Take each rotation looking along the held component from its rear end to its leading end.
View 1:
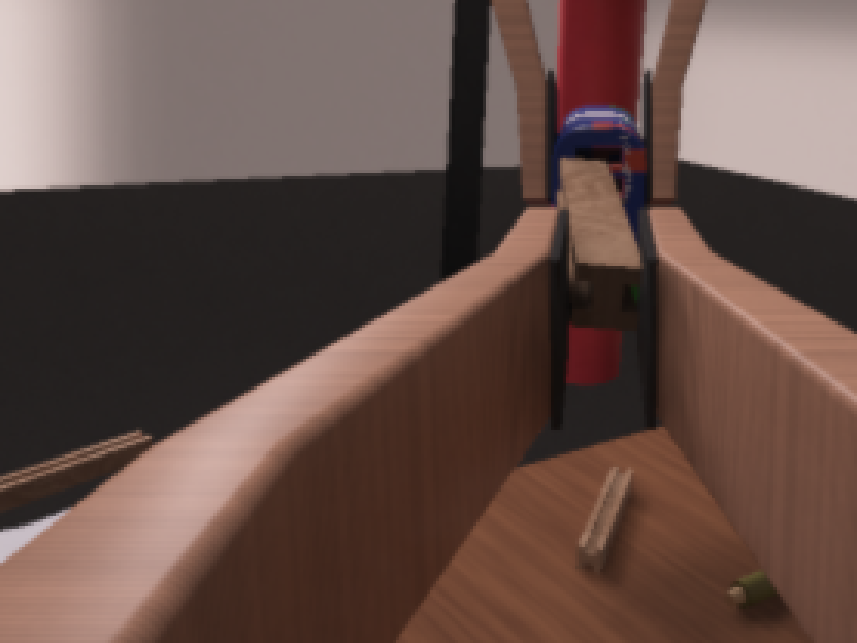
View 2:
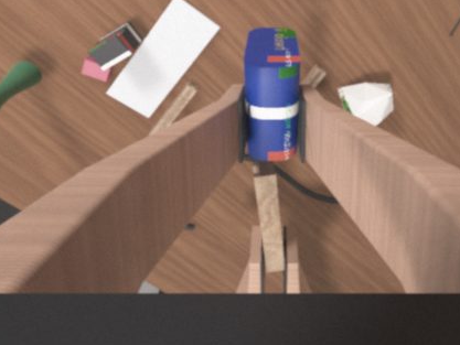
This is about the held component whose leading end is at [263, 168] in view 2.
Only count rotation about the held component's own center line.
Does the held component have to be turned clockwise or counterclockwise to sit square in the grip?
Counterclockwise
